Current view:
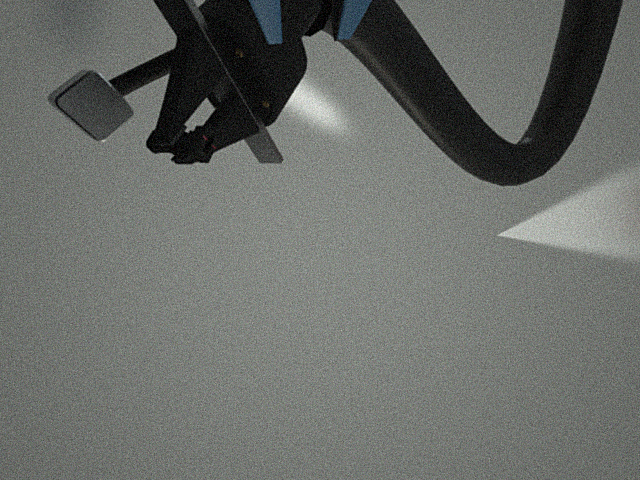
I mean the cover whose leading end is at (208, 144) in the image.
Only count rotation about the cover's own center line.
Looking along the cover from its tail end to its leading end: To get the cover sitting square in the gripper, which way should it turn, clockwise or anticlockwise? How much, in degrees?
Anticlockwise, 10°

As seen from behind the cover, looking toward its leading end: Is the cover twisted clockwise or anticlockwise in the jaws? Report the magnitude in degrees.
Clockwise, 10°

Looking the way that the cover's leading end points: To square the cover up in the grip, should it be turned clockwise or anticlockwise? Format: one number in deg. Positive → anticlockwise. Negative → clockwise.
10
